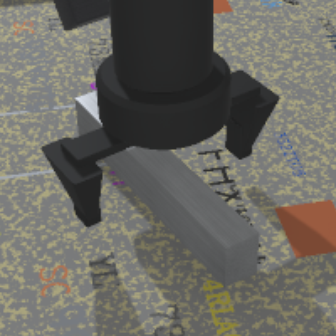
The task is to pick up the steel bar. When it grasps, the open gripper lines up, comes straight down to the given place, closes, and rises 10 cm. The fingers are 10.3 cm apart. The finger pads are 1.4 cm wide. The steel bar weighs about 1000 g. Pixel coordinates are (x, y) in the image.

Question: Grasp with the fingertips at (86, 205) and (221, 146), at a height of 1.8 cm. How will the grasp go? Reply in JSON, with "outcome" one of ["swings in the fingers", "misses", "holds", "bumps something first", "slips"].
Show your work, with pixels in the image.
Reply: Way in: clear.
The fingers overlap it by 1.3 cm from their tips.
Width at the pads: 2.3 cm
Once gripped, the pads press on it head-on.
Weight: about 1000 g
Center of mass: (158, 178), 0.1 cm horizontally from the middle of where it's gripped
The pads can hold that.
Answer: {"outcome": "holds"}
